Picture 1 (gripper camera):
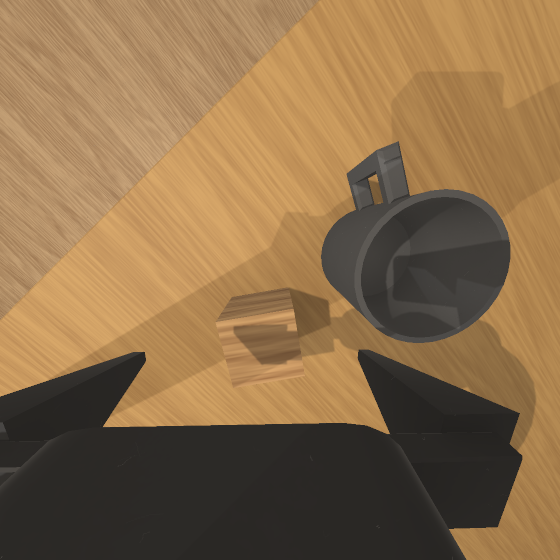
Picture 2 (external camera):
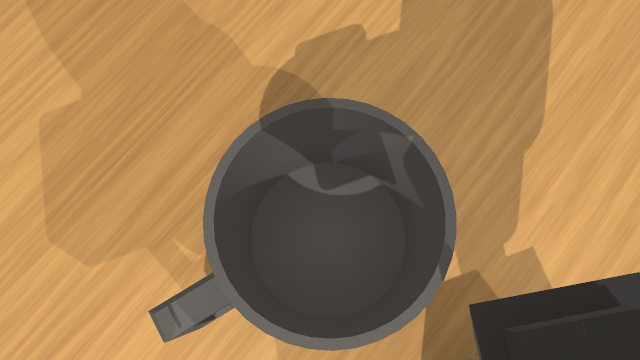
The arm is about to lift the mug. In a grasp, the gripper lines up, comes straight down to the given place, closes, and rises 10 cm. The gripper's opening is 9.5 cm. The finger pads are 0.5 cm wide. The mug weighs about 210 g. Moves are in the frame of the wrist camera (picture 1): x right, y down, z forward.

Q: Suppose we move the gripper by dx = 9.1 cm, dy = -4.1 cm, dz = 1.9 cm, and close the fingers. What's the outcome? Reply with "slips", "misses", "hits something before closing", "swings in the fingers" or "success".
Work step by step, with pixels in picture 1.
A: Open fingertips: (338, 266) and (511, 266)
Their height above the table: 7.6 cm
Way in: clear.
The fingers overlap it by 0.4 cm from their tips.
Width at the pads: 7.9 cm
Once gripped, the pads press on it head-on.
Weight: about 210 g
Center of mass: (383, 252), 1.3 cm horizontally from the middle of where it's gripped
The pads can hold that.
Answer: success

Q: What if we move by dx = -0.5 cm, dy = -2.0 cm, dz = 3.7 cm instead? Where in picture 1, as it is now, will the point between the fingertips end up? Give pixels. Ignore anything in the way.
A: (252, 302)

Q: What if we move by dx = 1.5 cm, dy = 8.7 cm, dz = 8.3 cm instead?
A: (282, 421)
